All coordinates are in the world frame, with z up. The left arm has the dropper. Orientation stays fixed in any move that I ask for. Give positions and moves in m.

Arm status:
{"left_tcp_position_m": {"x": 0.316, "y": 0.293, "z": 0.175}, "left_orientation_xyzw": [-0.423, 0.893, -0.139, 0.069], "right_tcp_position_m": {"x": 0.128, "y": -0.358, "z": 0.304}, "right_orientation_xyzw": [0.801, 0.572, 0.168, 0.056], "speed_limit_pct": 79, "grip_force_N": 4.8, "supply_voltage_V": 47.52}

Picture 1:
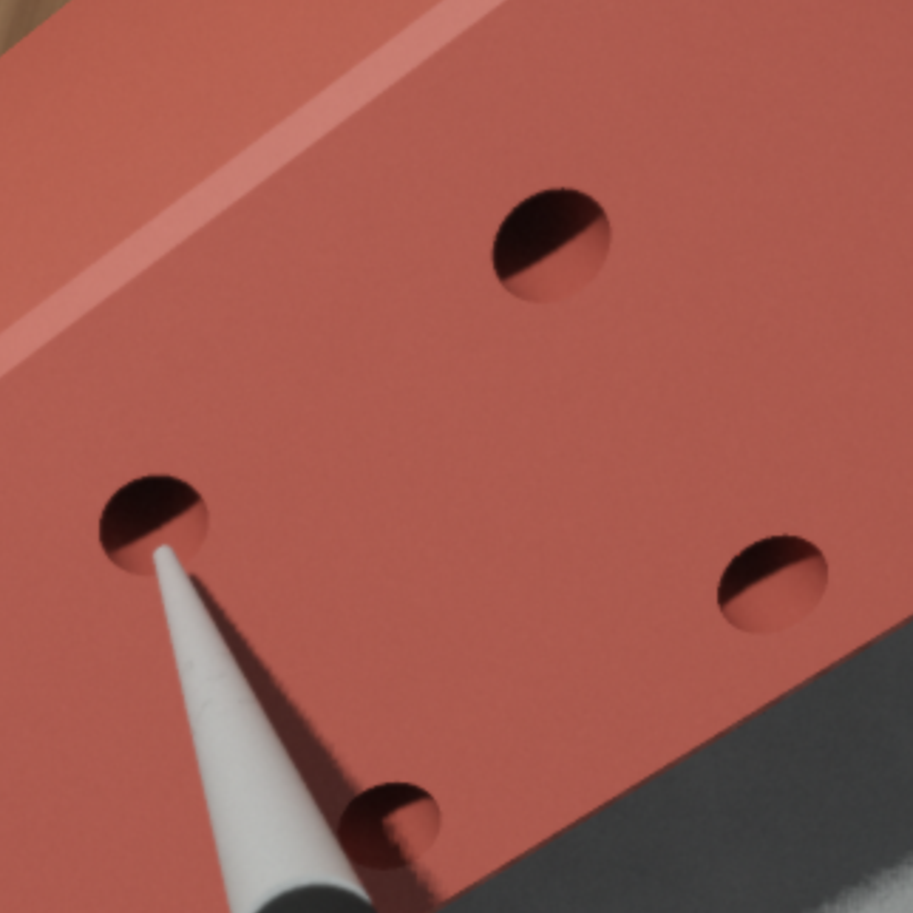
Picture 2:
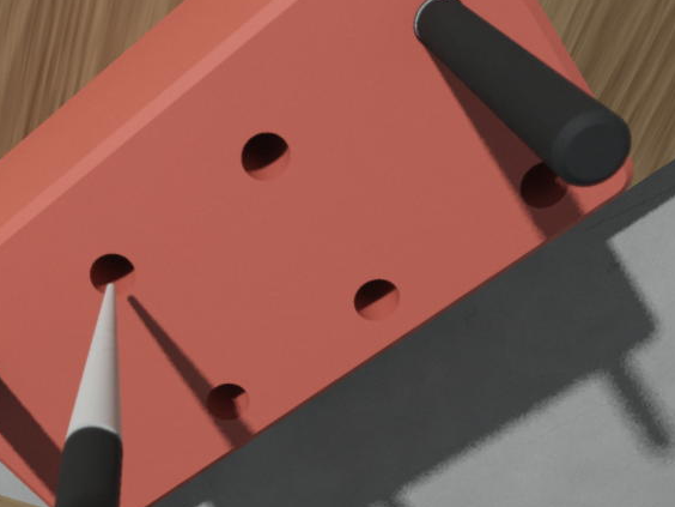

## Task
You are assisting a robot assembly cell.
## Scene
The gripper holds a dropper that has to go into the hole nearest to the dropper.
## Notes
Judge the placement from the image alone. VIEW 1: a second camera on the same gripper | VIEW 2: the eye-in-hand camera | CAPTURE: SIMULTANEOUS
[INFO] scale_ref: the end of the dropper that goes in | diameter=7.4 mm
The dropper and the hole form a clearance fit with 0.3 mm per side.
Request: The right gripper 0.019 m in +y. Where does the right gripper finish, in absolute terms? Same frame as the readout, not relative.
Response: {"x": 0.128, "y": -0.339, "z": 0.304}
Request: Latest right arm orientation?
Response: [0.801, 0.572, 0.168, 0.056]
